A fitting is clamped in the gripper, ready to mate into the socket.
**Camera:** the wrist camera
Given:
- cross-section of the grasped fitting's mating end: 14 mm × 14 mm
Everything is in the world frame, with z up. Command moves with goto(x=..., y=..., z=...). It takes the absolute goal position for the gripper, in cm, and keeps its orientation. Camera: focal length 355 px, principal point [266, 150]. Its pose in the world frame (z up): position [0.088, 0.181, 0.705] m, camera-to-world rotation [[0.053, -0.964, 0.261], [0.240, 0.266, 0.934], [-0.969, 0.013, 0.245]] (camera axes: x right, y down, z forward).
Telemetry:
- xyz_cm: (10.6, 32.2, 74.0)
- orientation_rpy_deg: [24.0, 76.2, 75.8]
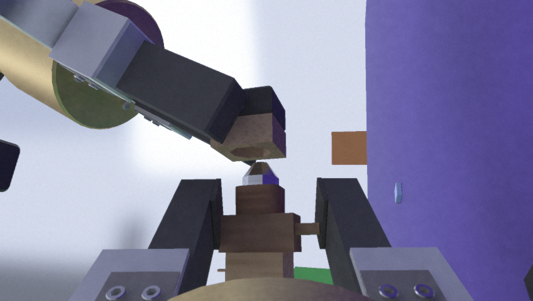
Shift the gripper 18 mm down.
goto(x=10.6, y=32.2, z=72.2)
